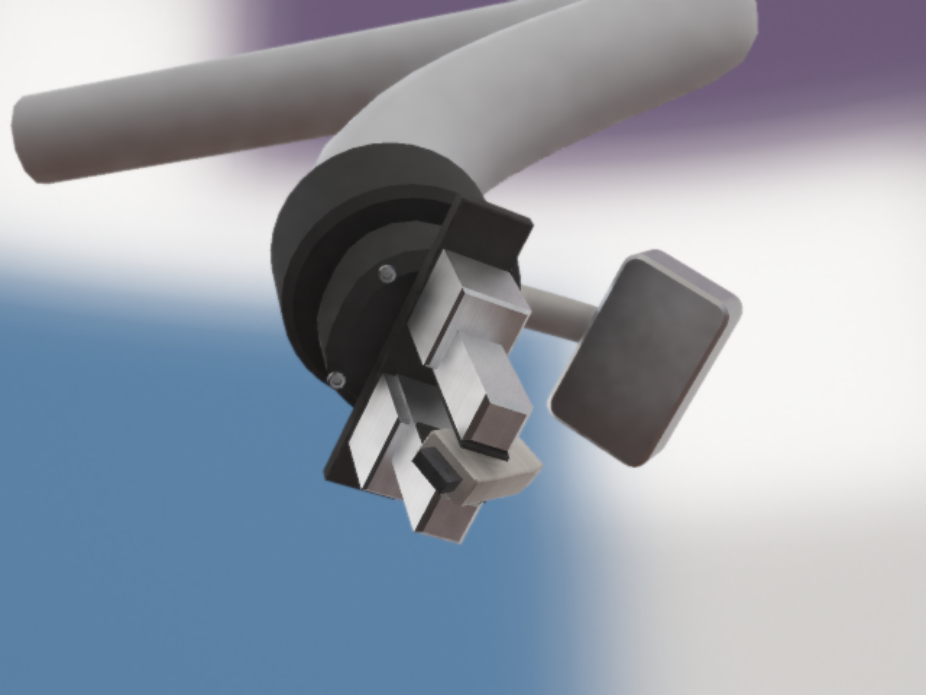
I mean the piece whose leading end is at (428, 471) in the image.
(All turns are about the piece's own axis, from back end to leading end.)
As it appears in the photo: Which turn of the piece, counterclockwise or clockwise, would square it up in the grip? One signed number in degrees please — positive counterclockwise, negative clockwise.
9.9
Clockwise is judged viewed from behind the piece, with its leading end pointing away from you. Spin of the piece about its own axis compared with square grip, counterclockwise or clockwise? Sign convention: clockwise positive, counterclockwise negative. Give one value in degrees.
-9.9
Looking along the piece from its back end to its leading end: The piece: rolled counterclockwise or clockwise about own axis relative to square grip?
Counterclockwise
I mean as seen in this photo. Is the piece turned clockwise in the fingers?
Yes
